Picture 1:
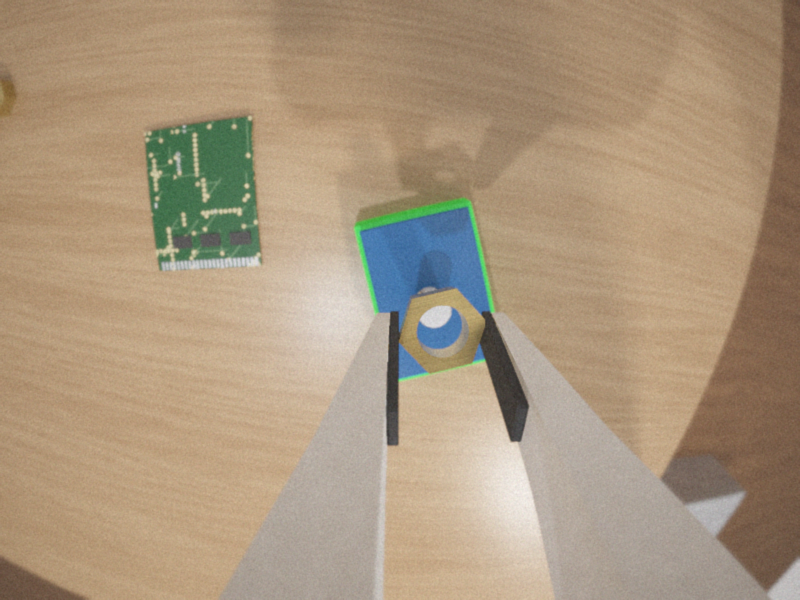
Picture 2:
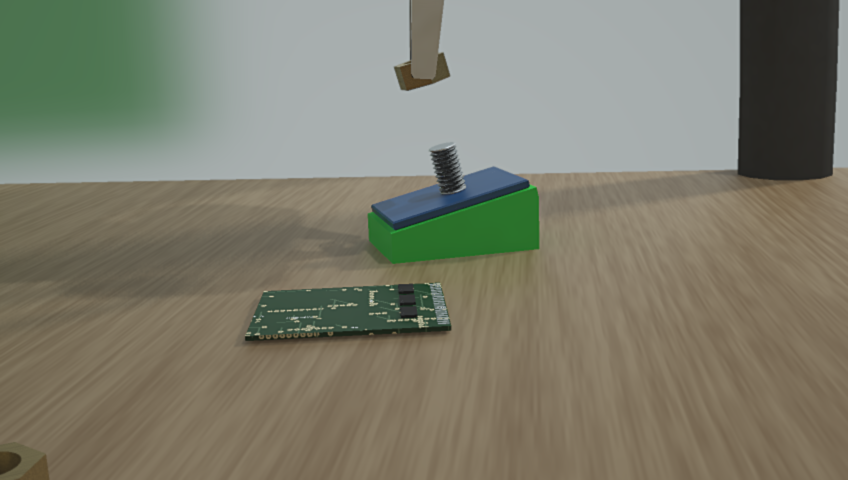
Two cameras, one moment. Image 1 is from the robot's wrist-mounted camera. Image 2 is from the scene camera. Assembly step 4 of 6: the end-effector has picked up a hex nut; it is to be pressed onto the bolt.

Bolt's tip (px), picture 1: (434, 310)
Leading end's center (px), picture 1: (438, 325)
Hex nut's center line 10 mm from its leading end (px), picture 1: (442, 331)
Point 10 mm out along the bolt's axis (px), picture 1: (436, 315)
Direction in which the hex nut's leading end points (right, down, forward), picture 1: [-0.02, -0.09, 1.00]
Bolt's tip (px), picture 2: (441, 146)
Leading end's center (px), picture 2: (425, 83)
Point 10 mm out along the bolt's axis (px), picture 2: (436, 123)
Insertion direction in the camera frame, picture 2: [0.25, 0.93, 0.27]
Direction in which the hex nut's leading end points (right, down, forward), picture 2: [0.29, 0.92, 0.25]
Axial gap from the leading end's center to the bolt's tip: 27.1 mm
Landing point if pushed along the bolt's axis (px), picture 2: (441, 146)
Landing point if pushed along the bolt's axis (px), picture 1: (431, 310)
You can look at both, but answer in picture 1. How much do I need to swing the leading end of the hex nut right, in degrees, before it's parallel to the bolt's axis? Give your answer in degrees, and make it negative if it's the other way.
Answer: 1
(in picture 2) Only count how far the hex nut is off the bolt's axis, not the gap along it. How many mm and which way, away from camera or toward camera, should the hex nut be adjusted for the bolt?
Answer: 1.0 mm away from the camera.
